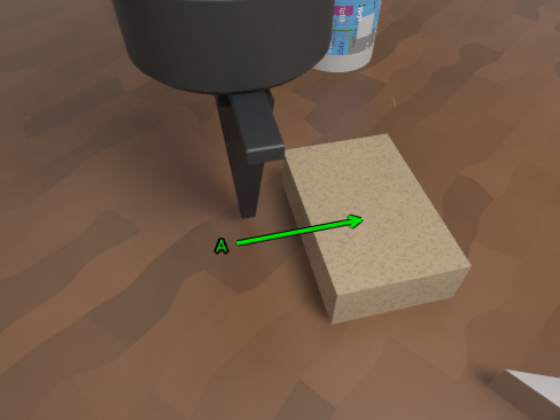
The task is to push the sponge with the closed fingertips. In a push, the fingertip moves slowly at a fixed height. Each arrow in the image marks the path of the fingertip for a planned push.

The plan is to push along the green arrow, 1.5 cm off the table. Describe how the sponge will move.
It slides along with almost no turn.
